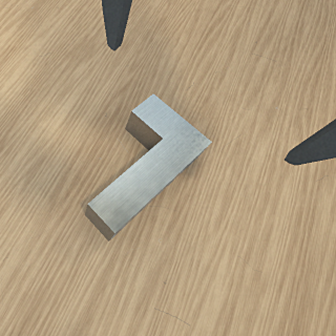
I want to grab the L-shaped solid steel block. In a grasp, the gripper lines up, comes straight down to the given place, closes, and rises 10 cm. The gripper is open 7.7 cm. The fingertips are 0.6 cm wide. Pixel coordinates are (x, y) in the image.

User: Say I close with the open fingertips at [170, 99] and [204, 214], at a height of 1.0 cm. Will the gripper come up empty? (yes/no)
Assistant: yes
